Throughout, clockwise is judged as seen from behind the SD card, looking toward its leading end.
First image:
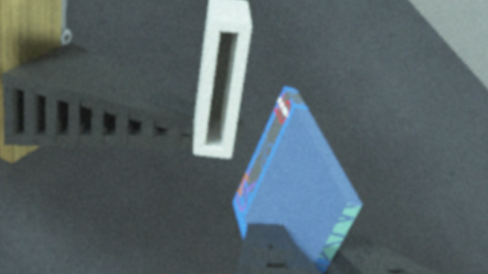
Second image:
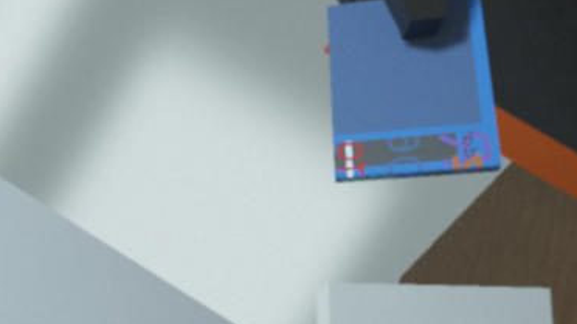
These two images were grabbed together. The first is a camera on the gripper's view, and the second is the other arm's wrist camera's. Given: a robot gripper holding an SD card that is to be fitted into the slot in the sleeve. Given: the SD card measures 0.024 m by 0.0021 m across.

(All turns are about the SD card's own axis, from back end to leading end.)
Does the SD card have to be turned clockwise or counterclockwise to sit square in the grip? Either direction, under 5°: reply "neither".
Counterclockwise
